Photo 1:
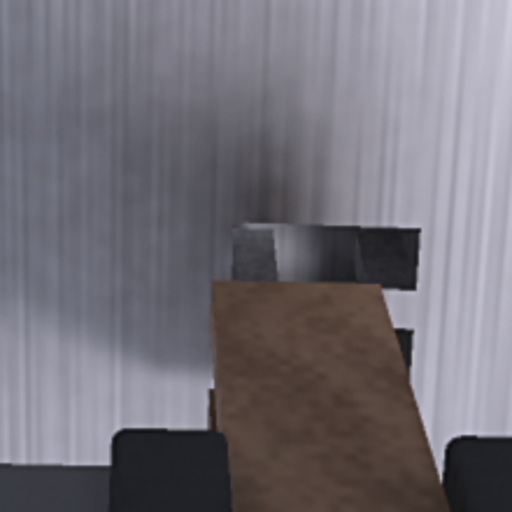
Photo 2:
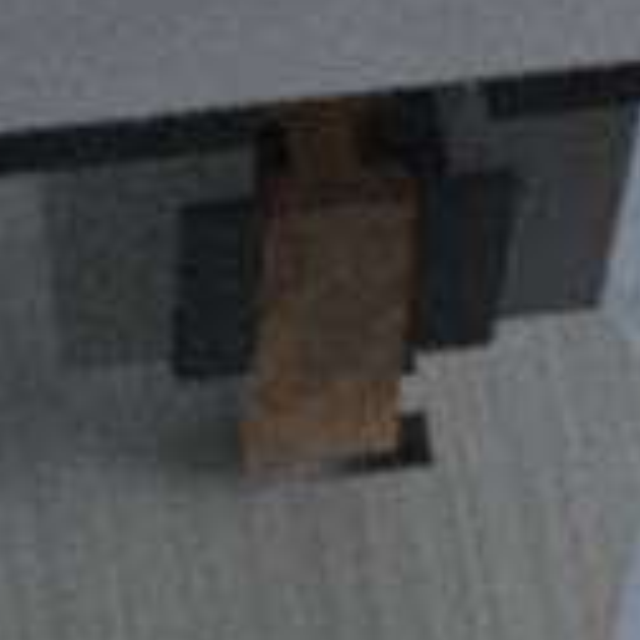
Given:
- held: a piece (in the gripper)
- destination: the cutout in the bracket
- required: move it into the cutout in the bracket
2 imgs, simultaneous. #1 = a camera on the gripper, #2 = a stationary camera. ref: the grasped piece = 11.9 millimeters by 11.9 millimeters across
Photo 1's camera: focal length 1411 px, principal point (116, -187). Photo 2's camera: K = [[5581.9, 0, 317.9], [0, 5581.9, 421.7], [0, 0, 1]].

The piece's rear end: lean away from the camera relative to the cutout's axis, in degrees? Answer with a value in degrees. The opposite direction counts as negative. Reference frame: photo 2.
4

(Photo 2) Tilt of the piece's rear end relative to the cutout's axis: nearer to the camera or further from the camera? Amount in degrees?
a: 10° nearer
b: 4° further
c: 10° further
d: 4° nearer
b

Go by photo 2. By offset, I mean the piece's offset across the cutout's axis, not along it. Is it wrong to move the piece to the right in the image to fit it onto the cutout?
No

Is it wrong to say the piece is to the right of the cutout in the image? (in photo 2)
Yes

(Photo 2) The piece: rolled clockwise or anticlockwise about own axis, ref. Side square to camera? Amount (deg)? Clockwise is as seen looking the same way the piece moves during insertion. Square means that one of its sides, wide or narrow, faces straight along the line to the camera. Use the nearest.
11° anticlockwise

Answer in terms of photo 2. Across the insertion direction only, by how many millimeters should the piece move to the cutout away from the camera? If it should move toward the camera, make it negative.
+1.7 mm

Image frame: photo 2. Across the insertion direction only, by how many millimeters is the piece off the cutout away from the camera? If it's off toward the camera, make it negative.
-1.7 mm
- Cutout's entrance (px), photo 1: (322, 306)
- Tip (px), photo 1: (292, 358)
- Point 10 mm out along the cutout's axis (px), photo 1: (336, 395)
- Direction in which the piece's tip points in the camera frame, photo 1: [0.02, -0.19, 0.98]
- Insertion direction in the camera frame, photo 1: [0.05, -0.26, 0.96]
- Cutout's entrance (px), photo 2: (338, 402)
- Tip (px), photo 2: (311, 395)
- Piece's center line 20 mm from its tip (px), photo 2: (317, 258)
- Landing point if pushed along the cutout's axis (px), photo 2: (310, 420)
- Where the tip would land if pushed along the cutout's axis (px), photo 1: (288, 321)

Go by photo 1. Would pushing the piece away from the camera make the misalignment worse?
Yes

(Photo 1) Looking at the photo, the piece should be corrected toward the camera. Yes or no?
Yes
